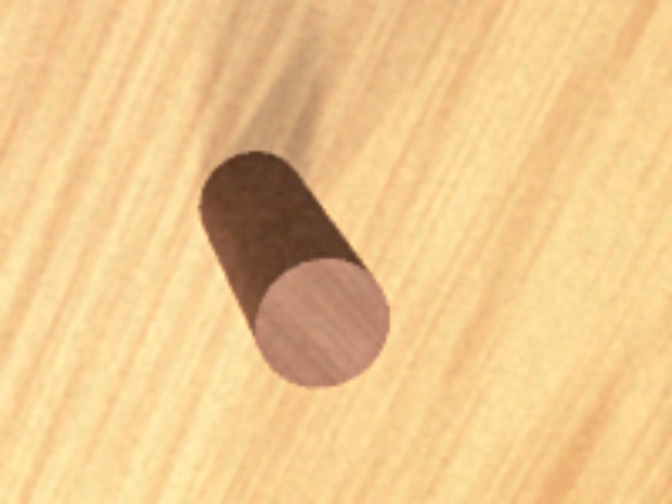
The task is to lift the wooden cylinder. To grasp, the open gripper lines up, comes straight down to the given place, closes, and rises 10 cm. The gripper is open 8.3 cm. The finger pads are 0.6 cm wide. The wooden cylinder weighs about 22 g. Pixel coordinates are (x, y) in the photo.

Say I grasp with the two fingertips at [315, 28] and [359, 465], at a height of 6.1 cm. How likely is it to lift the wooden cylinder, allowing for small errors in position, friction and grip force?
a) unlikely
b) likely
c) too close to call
b
